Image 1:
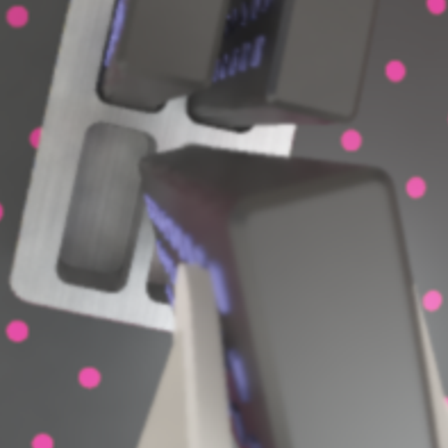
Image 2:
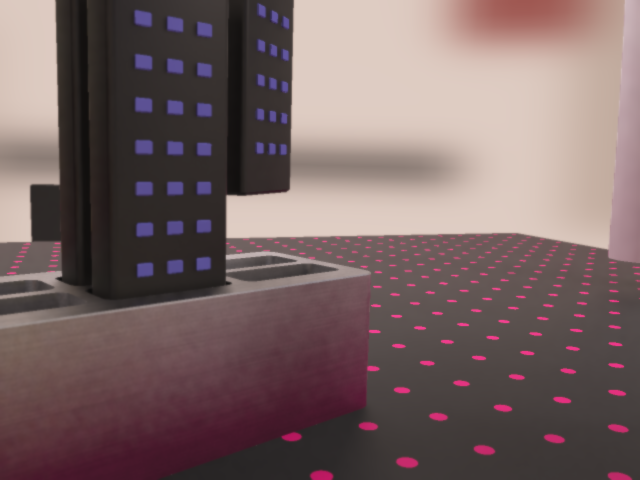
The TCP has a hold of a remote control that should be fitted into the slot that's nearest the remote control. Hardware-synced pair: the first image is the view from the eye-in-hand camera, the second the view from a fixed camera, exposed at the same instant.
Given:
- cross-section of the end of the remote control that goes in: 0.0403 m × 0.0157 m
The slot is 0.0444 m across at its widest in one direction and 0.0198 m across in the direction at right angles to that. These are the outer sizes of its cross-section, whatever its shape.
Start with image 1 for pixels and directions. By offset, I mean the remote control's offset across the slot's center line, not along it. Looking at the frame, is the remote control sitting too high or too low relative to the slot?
Too high
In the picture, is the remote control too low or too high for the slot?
It's too high in the picture.
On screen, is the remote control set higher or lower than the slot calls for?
higher
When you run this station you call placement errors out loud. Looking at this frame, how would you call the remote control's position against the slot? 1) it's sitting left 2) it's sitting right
1
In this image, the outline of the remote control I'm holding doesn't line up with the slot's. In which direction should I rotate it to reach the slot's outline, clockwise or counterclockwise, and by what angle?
Clockwise, 26°.
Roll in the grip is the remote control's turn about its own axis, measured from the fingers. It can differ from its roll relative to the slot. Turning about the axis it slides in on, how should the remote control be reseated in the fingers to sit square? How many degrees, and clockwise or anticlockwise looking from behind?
13 degrees clockwise
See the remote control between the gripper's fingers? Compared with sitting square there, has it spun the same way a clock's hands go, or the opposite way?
It has spun the opposite way to a clock's hands, by 13°.
